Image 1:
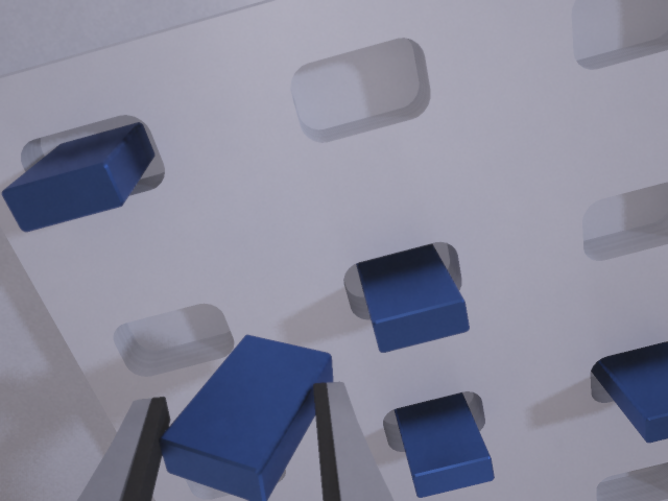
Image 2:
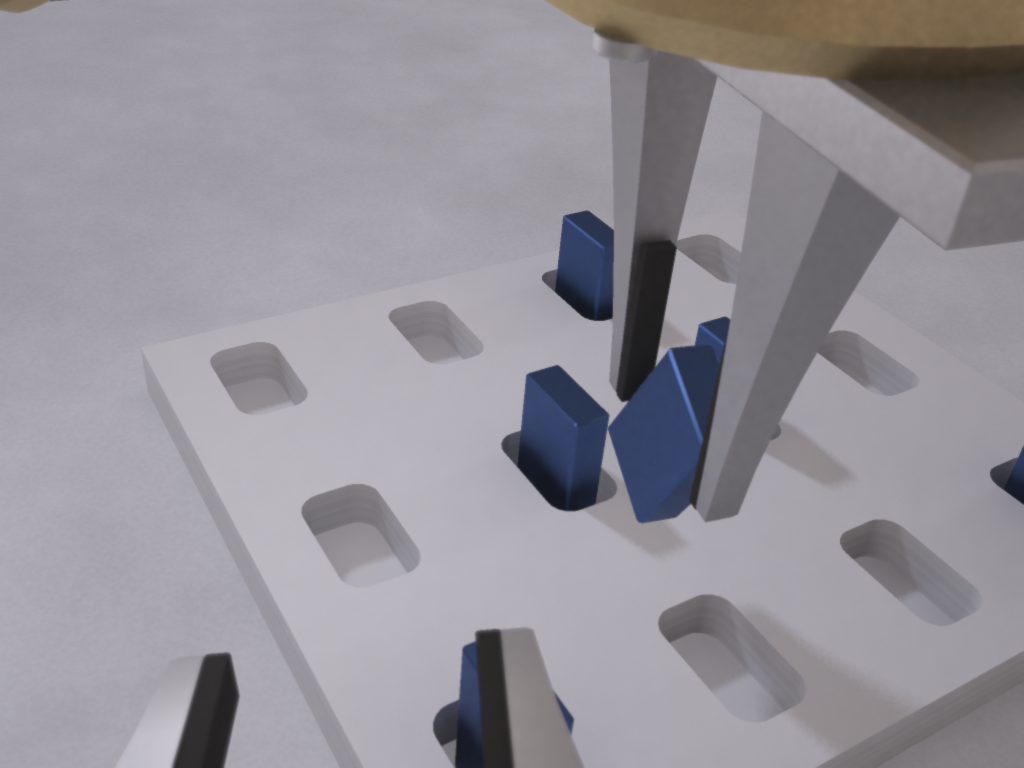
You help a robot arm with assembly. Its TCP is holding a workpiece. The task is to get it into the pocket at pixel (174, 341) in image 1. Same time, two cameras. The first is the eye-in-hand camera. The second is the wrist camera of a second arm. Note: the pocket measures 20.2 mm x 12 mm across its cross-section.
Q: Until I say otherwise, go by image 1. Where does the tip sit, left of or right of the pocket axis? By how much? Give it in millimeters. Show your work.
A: Tip at [289, 358], pocket at [174, 341]
Gap along the axis ≈ 15.4 mm
Pushed straight in, it lands at [287, 304]
Its miss has a component of 107.5 px right
Scale that way ≈ 5.74 px/mm
Offset = 107.5 / 5.74 = 18.7 mm
=> right, 18.7 mm

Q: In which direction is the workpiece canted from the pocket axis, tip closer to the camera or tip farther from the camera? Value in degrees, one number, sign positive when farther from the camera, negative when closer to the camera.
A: -10

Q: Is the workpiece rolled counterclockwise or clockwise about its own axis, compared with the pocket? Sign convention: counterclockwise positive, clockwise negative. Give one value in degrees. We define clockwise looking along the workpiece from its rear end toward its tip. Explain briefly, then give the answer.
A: Across its tip, its midline runs from [247, 348] to [333, 368]
Matched to the pocket, that would run from [249, 355] to [332, 360]
So it's rolled about 11° clockwise
=> -11

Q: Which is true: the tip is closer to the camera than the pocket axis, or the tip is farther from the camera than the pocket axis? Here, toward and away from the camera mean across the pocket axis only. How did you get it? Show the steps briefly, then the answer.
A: Image 1: tip at [289, 358], pocket at [174, 341]
Image 2: tip at [641, 471], pocket at [730, 654]
Let g be the gap along the axis, d the offset away from image 1's camera, and s the offset to the right in image 1
s ≈ 18.7 mm
In image 1 it looks -1.3 mm out along the axis: 0.59 g + 0.8 d - 0.12 s = -1.3
In image 2 it looks -17.6 mm across the axis (right is positive): 0.89 d - 0.46 s = -17.6
Solving: g = 15.3 mm, d = -10.1 mm
=> closer

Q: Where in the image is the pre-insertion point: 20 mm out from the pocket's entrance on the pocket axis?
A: [152, 420]

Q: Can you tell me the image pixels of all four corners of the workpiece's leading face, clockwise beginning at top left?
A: [245, 332], [332, 351], [334, 384], [250, 364]

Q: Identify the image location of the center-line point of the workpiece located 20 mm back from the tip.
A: [219, 459]

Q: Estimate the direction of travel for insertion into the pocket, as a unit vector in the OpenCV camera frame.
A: [-0.07, -0.44, 0.90]

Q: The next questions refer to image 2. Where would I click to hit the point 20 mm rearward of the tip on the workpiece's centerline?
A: [702, 405]

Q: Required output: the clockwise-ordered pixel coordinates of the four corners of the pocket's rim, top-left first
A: [647, 617], [716, 587], [818, 693], [745, 731]

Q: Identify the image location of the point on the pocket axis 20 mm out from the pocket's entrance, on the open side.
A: [762, 544]

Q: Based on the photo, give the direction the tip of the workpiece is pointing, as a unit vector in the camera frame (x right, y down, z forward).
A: [-0.26, 0.47, 0.85]

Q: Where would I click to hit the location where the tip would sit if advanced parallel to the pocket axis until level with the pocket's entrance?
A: [626, 553]
